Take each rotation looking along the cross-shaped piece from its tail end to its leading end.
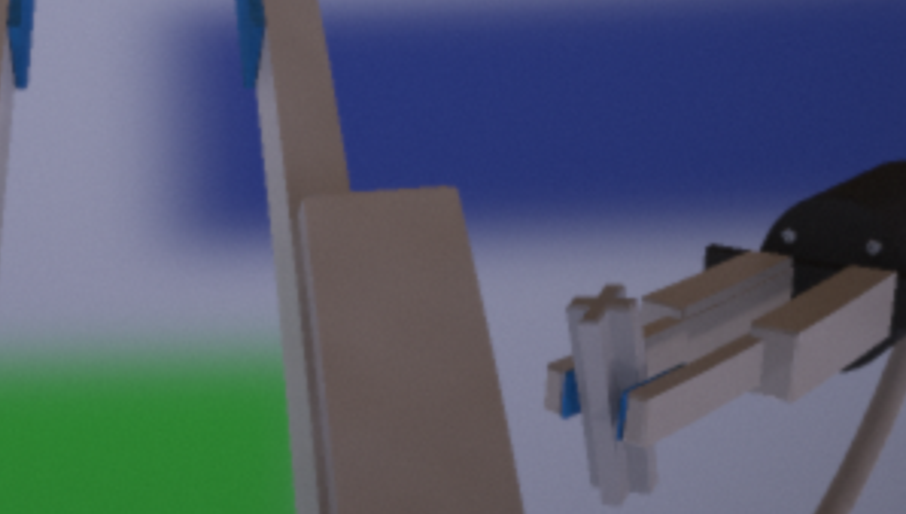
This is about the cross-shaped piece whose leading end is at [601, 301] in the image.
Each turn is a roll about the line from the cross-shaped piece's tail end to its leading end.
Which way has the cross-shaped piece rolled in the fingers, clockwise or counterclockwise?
clockwise
